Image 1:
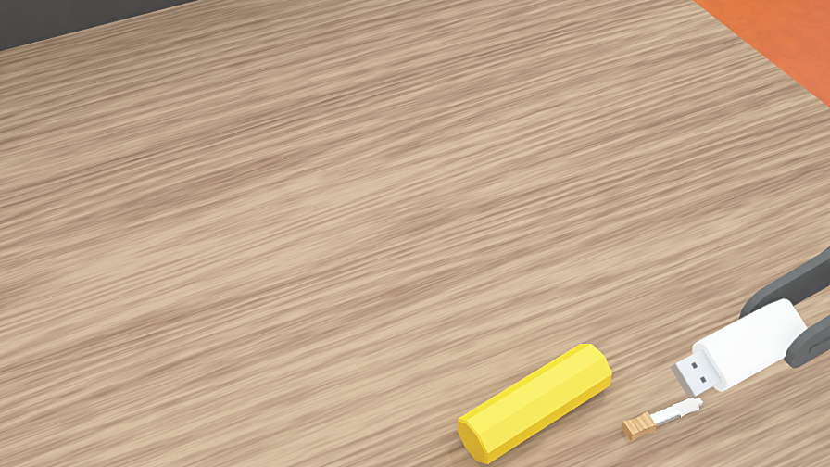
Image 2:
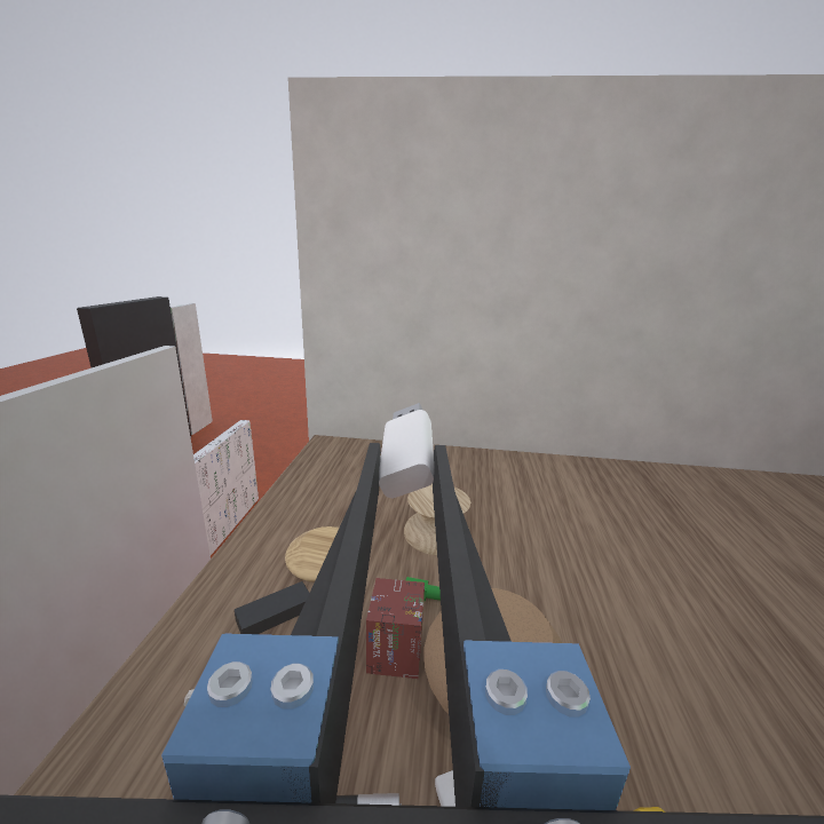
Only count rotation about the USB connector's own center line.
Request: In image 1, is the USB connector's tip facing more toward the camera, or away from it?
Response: toward

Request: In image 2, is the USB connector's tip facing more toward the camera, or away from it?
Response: away

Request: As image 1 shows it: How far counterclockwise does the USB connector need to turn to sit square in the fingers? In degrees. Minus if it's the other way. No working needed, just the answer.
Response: 25

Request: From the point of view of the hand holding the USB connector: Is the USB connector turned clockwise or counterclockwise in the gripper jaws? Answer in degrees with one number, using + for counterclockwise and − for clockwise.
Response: 25
